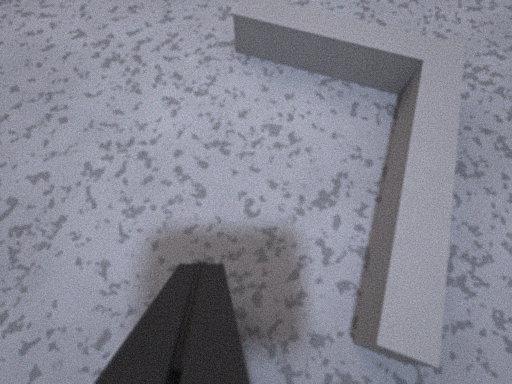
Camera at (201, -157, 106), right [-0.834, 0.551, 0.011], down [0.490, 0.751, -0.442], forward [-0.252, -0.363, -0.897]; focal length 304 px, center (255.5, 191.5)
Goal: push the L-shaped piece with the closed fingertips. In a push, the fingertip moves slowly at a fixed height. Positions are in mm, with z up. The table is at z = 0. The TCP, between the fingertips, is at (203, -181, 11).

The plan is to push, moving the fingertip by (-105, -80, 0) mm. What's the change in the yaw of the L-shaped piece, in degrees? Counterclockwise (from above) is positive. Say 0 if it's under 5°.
-15
